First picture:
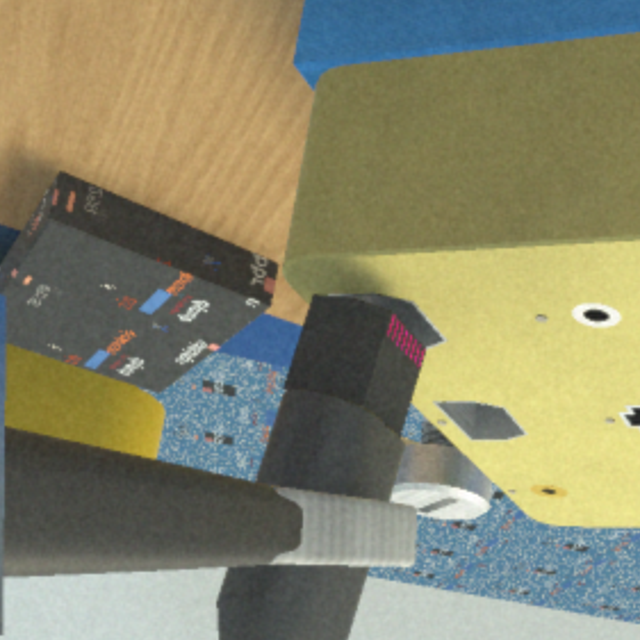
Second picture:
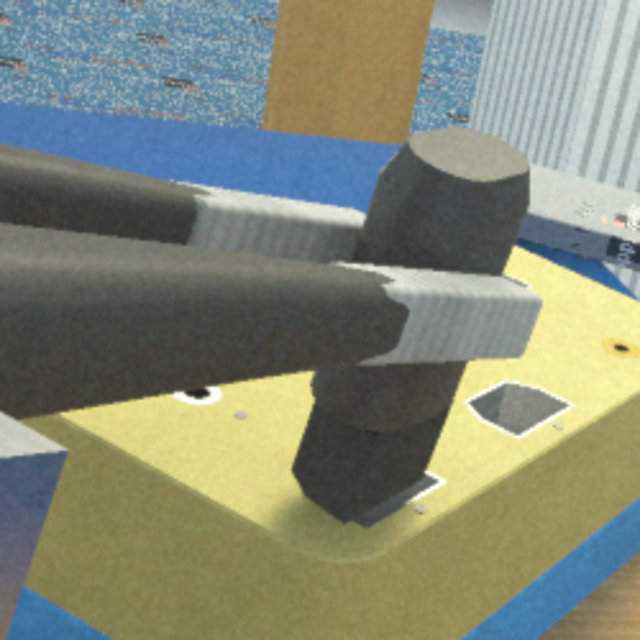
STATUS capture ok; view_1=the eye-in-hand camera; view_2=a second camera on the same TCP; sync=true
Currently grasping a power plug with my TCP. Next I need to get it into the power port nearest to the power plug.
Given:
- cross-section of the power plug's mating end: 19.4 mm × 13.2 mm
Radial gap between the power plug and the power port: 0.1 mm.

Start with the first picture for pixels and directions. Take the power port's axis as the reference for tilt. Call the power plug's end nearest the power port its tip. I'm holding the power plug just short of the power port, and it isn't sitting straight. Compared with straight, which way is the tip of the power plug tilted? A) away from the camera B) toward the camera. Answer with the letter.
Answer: B
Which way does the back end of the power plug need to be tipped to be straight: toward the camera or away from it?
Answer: The back end needs to be tipped toward the camera.
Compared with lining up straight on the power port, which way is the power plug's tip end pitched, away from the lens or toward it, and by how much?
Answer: Toward the lens, 4°
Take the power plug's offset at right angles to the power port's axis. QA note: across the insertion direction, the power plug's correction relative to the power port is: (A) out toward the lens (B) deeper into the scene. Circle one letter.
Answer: B
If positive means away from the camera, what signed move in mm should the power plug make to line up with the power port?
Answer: +4.9 mm
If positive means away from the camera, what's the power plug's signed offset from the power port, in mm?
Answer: -4.9 mm
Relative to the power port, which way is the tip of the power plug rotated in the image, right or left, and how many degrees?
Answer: Right, 7 degrees
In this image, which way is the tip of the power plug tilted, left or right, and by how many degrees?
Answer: Right, 7 degrees
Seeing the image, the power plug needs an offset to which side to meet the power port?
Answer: The right
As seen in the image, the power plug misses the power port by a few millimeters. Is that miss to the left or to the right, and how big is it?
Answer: To the left, 2.8 mm
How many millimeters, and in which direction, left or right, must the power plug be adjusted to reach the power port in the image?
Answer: 2.8 mm, right
